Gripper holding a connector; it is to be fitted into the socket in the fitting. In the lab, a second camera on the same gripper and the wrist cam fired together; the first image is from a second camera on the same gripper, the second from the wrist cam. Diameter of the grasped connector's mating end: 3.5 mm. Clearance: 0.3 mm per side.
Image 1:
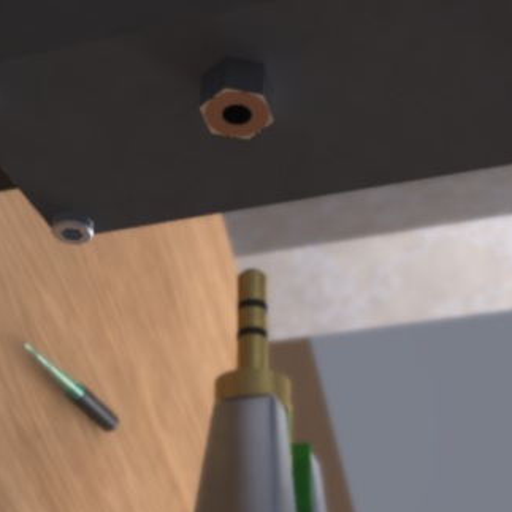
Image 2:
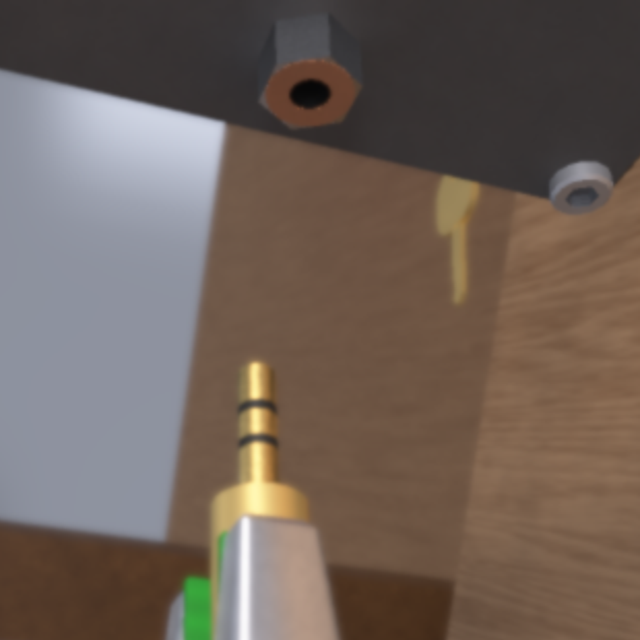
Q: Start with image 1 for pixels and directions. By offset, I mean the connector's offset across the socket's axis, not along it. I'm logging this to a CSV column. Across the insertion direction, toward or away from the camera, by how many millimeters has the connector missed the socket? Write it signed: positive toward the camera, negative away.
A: 6.1

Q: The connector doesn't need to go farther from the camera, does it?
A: Yes, it does.

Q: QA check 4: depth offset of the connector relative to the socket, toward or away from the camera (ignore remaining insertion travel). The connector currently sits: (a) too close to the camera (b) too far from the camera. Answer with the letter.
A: a

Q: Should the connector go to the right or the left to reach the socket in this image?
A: The left

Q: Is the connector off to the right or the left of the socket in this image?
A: The right

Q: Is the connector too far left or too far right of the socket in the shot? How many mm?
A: Right, 2.2 mm

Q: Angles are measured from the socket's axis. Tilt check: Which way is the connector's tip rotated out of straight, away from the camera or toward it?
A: The tip is rotated 2° toward the camera.

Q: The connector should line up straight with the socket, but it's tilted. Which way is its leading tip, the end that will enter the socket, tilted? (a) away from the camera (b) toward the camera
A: b
